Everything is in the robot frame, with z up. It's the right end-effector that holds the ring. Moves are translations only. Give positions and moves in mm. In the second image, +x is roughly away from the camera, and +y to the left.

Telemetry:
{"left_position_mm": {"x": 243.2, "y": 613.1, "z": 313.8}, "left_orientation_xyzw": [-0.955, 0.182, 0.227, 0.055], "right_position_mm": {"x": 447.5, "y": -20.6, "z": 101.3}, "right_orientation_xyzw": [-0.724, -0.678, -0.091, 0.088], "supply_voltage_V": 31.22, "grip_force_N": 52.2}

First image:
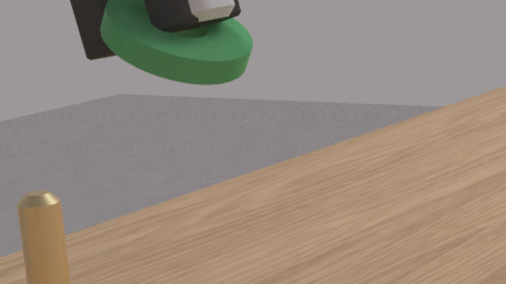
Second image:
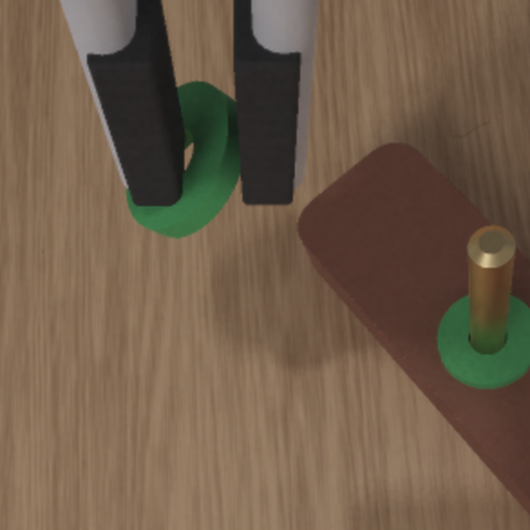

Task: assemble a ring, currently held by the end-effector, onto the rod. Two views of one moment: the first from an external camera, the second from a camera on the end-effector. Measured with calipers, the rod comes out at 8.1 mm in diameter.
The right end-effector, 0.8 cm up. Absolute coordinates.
{"x": 447.5, "y": -20.6, "z": 109.3}
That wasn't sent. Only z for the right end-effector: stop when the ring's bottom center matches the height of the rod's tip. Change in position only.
{"x": 0.0, "y": 0.0, "z": -28.1}
